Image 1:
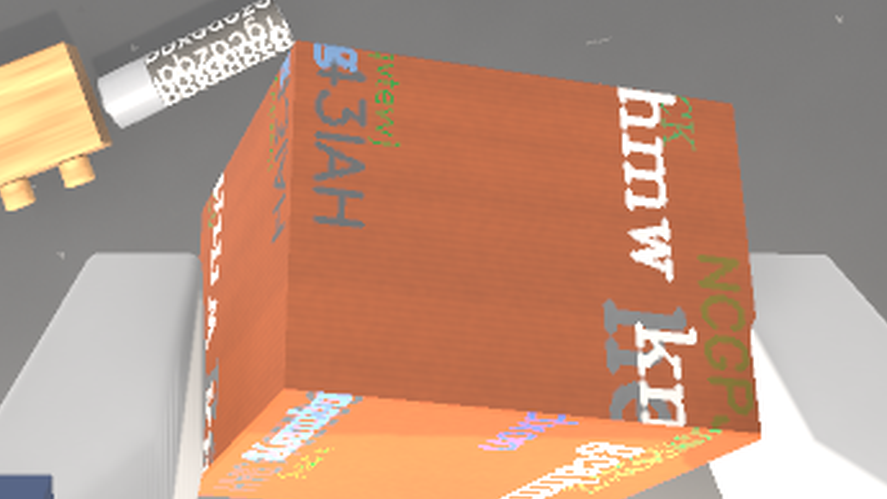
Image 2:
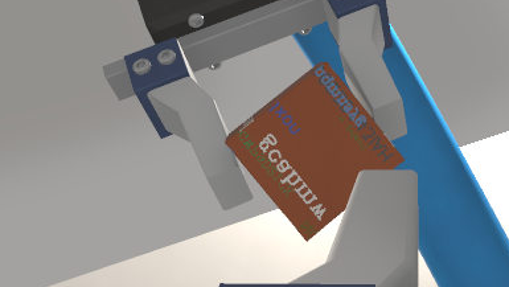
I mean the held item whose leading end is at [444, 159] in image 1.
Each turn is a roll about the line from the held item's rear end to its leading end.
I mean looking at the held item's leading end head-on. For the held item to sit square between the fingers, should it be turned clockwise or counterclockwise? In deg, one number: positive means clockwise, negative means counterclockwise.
17
